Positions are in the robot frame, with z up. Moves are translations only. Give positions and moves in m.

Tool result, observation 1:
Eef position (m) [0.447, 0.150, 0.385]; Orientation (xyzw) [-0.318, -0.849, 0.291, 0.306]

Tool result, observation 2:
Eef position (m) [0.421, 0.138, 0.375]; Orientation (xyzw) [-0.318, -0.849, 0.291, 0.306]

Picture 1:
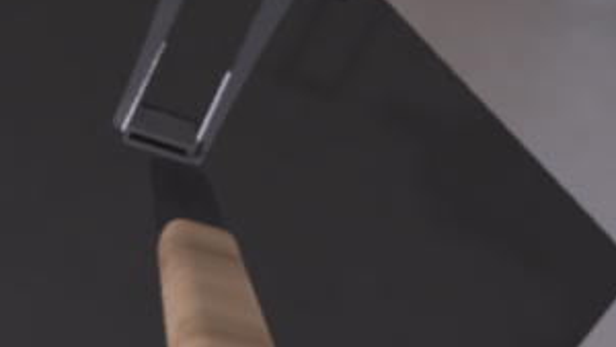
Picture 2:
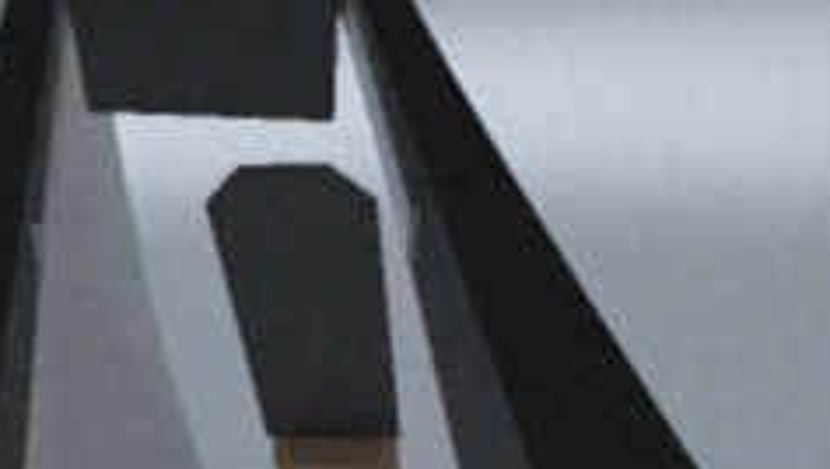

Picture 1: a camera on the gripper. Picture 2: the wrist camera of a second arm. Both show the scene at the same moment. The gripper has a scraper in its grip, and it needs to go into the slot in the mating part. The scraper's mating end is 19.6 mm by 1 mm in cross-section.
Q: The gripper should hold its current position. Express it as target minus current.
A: [0.000, 0.000, 0.000]
